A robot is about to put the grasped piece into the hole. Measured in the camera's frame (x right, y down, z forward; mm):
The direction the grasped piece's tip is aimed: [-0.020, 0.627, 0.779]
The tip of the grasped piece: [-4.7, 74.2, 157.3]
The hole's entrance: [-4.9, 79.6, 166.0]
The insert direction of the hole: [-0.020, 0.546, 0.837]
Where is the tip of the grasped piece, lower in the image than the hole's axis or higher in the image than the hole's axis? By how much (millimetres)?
lower, 0.2 mm
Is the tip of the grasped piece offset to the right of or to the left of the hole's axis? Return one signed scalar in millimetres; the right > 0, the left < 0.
0.0
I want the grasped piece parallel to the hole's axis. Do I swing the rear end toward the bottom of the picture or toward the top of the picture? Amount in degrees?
down, 6°
